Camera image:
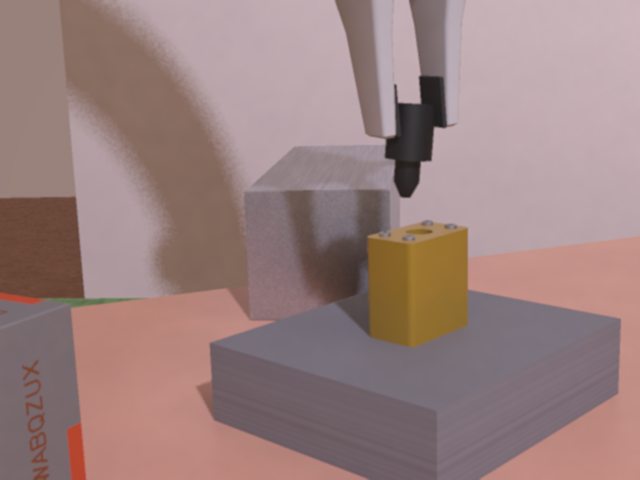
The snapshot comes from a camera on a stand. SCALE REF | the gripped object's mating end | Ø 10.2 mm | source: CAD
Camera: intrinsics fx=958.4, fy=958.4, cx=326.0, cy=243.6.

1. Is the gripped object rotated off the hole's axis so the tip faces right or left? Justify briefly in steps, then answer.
Tip at (405, 197)
30 mm back along its center line: (410, 120)
If it were straight, that would be at (404, 120)
The difference has a component of 6.5 px right
At about 2.61 px/mm, that's 6.5 / 2.61 = 2.5 mm
Its rear end leans asin(2.5 / 30) = 5° that way, so its tip points left
=> Left
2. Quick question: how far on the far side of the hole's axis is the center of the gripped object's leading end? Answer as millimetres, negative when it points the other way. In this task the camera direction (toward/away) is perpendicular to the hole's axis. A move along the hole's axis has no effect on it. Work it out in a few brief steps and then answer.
Tip at (405, 197), hole at (419, 231)
Gap along the axis ≈ 12.2 mm
Pushed straight in, it lands at (405, 227)
Its miss has a component of 4.0 px to the far side
Scale that way ≈ 0.52 px/mm
Offset = 4.0 / 0.52 = 7.7 mm
=> 7.7
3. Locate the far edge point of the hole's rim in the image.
(419, 229)
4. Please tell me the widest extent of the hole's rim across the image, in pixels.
27
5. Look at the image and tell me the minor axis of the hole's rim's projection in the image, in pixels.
6
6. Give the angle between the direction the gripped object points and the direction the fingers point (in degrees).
11
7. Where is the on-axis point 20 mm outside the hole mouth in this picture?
(418, 180)
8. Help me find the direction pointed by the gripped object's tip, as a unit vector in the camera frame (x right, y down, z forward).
[-0.06, 0.98, 0.17]
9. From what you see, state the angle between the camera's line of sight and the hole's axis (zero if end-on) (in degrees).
78
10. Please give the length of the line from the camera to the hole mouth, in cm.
37.1 cm
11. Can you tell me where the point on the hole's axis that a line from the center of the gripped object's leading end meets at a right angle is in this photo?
(418, 200)
